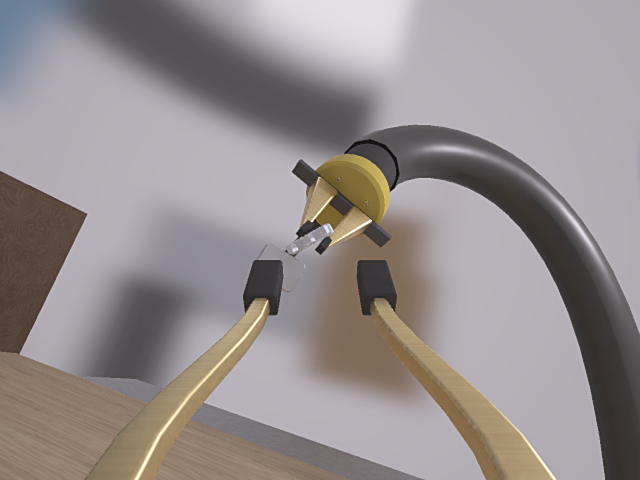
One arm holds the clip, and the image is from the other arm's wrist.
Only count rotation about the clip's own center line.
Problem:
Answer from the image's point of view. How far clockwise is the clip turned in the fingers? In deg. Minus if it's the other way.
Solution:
20.6

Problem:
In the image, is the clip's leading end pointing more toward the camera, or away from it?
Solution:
toward

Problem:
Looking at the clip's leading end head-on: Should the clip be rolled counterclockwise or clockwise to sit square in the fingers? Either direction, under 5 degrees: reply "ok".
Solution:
counterclockwise
